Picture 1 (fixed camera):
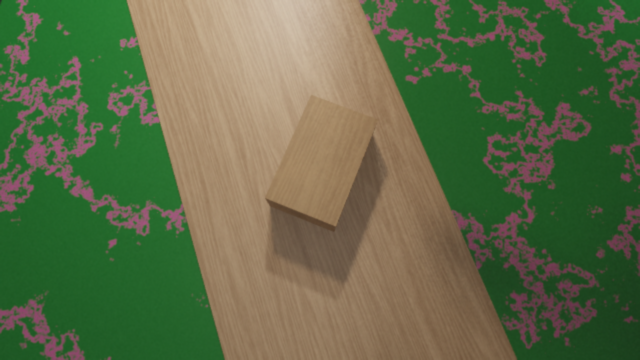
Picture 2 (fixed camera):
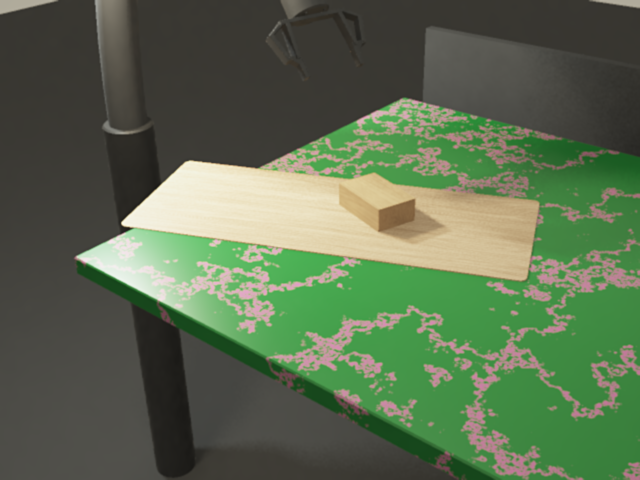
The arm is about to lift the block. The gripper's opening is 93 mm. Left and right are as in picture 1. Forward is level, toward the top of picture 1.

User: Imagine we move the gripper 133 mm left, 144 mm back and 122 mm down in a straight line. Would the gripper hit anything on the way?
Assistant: No.
